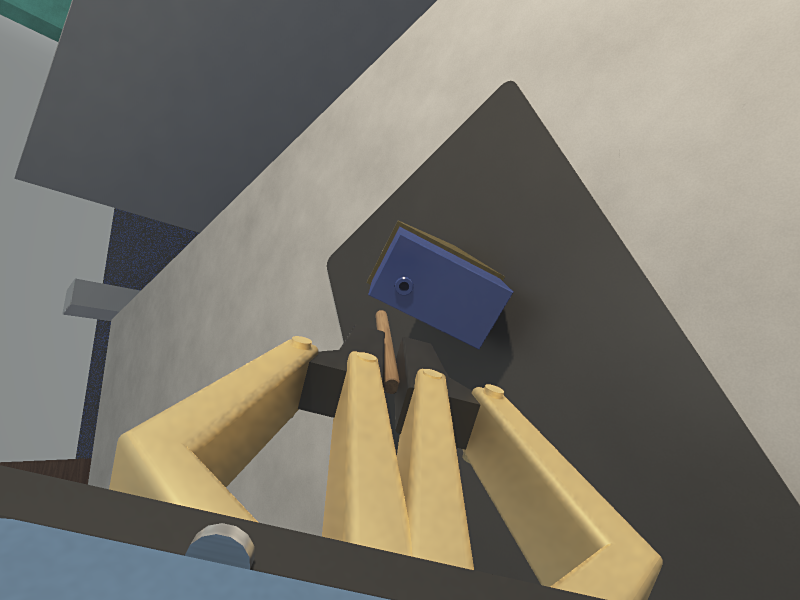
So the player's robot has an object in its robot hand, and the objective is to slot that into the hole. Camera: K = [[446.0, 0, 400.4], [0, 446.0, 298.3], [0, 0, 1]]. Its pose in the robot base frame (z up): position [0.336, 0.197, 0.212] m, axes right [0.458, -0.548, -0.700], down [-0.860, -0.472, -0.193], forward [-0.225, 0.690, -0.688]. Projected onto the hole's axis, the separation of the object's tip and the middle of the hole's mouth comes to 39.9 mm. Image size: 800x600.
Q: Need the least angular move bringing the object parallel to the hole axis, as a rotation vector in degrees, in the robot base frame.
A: [-4, -1, -2]
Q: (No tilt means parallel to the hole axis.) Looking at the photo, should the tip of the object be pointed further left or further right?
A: It should be pointed further right.
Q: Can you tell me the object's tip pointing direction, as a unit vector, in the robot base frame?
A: [-0.04, 0.83, -0.56]
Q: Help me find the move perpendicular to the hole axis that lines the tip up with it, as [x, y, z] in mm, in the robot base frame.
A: [6.7, -4.6, -5.9]
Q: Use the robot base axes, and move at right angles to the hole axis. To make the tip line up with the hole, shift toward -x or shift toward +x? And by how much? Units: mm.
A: +x, 6.7 mm
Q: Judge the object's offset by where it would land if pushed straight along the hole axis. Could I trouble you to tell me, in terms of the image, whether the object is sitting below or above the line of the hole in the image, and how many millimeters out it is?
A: Below, 2.6 mm
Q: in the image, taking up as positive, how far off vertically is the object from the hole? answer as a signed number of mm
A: -2.6 mm
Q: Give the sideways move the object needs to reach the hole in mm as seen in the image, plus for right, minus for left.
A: +9.7 mm
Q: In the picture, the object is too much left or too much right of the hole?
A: Too much left
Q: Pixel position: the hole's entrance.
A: [404, 286]
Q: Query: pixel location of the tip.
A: [381, 315]
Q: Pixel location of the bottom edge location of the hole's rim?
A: [404, 291]
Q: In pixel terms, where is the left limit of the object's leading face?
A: [375, 315]
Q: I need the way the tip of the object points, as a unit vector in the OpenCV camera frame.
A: [-0.08, -0.25, 0.96]
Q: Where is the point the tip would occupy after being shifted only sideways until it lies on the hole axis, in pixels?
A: [405, 309]
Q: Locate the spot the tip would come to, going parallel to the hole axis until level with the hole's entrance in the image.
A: [384, 291]
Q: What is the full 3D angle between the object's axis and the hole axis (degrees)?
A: 4°
